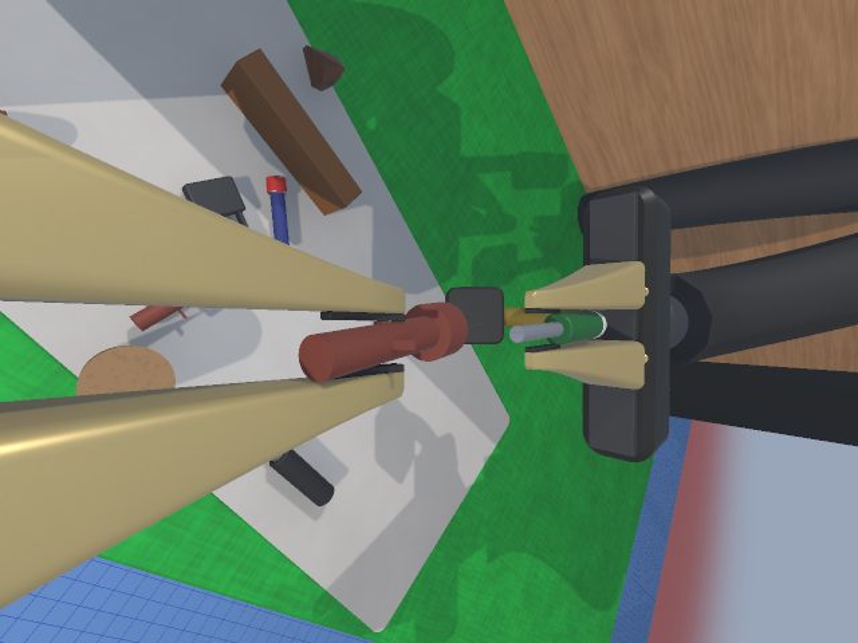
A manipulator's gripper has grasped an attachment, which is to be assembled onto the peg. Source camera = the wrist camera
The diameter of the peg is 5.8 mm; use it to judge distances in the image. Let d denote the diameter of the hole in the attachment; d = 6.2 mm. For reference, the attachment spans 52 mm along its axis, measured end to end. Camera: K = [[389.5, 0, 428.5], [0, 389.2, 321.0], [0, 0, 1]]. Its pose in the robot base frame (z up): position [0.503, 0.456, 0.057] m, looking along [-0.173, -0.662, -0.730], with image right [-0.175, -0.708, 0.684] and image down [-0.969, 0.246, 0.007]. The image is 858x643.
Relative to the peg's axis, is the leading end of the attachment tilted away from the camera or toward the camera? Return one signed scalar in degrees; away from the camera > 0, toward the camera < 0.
12
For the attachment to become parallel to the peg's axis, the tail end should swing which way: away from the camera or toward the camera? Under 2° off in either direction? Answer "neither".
away
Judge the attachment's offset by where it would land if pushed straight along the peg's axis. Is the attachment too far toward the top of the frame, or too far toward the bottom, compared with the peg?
Too far toward the top
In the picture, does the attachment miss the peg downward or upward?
It misses upward in the picture.
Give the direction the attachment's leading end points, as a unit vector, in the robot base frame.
[-0.14, -0.95, -0.28]
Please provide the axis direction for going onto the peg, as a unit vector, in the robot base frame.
[-0.20, -0.98, -0.07]
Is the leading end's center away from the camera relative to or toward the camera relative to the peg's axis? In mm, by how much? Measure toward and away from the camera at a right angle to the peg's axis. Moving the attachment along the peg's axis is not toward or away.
away, 10 mm
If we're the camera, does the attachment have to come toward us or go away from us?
toward us
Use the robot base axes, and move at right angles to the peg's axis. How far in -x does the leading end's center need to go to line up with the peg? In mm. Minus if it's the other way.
3
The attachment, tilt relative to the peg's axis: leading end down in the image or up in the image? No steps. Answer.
up
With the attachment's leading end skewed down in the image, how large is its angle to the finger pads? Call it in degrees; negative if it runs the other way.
-6
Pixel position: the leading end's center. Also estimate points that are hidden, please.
(443, 328)
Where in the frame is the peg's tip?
(516, 334)
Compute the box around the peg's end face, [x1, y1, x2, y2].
[509, 325, 524, 342]
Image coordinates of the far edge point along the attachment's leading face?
(421, 331)
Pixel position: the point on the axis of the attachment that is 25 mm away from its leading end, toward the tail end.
(396, 339)
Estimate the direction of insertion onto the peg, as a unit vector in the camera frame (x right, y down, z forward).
[0.68, -0.04, 0.73]
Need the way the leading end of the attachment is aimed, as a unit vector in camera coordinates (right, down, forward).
[0.51, -0.10, 0.86]
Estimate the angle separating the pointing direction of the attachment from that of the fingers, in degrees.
14°
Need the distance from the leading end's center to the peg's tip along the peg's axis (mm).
26 mm
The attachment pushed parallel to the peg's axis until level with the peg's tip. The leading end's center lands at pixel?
(491, 324)
